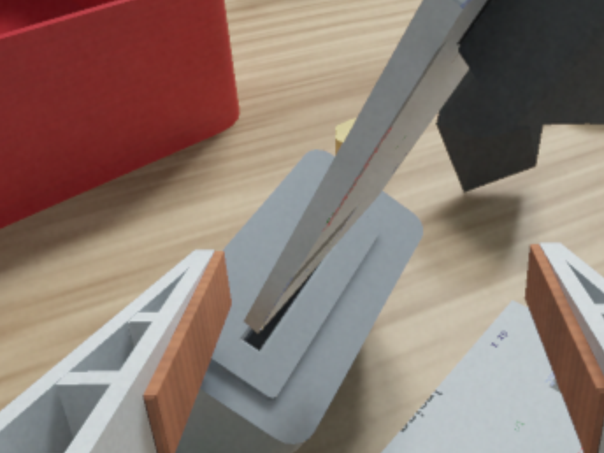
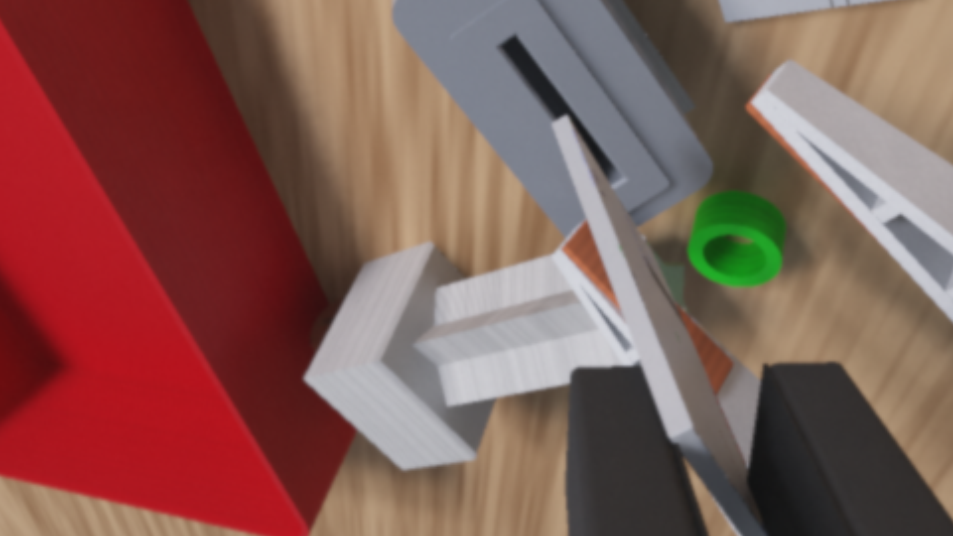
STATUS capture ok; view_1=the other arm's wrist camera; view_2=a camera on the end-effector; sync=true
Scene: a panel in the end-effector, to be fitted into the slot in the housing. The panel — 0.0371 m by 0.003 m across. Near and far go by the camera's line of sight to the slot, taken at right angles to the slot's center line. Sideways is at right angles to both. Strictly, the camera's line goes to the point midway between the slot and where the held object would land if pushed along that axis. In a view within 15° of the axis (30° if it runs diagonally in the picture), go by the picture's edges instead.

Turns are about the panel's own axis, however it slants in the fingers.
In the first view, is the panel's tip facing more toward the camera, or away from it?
away
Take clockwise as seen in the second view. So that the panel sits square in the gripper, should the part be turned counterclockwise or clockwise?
clockwise
